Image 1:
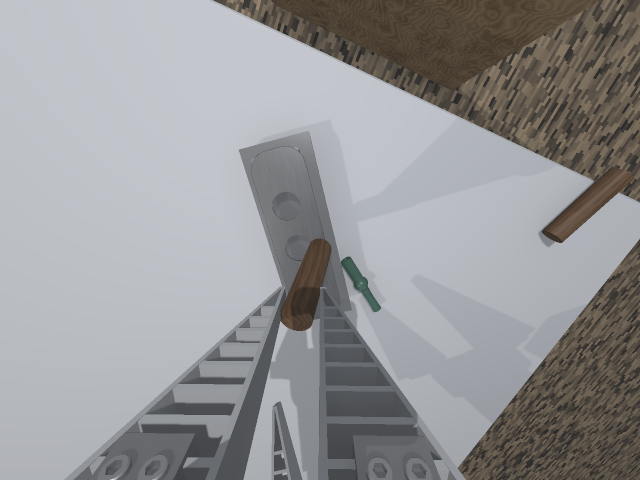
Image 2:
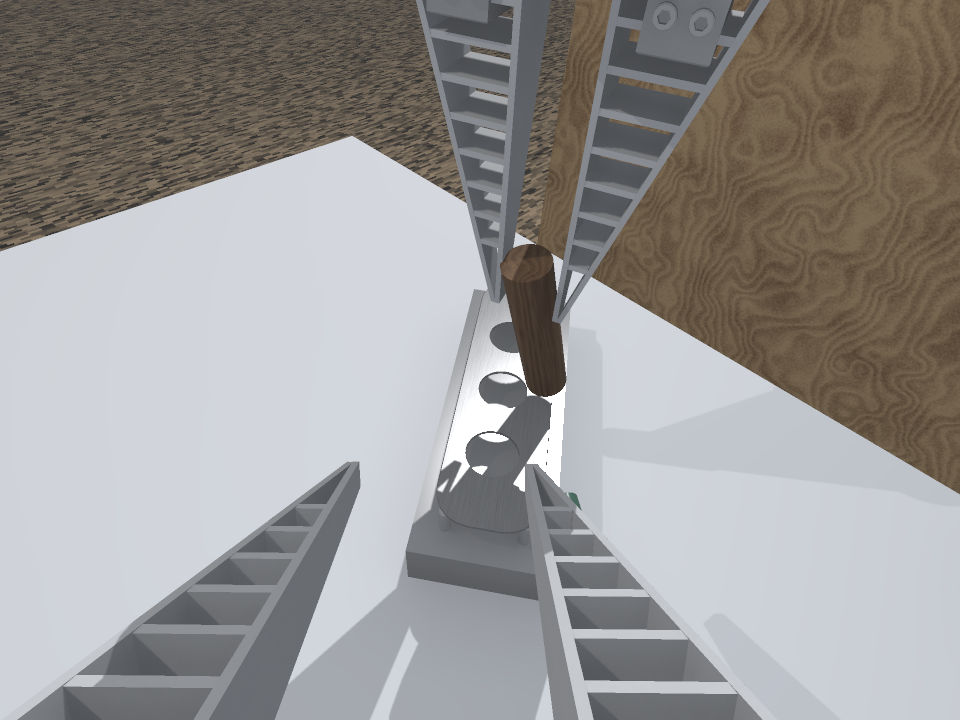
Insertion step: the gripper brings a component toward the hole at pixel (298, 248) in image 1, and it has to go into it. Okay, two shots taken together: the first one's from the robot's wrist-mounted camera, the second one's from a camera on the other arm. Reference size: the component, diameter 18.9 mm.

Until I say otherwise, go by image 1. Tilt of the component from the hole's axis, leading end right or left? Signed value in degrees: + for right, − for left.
8
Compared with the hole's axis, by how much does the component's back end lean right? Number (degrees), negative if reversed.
-8
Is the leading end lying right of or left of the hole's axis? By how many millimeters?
right, 18.1 mm
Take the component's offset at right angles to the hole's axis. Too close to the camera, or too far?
Too close.
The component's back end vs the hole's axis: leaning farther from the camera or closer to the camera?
farther
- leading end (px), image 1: (320,248)
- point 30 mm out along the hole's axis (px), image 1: (295,260)
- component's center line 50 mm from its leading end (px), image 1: (306,288)
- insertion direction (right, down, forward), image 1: [0.00, -0.28, 0.96]
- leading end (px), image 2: (545,379)
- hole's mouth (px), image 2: (503,389)
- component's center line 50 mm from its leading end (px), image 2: (534,310)
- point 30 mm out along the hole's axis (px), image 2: (509,346)
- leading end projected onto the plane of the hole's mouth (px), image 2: (541,397)
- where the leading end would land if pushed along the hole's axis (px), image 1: (320,244)
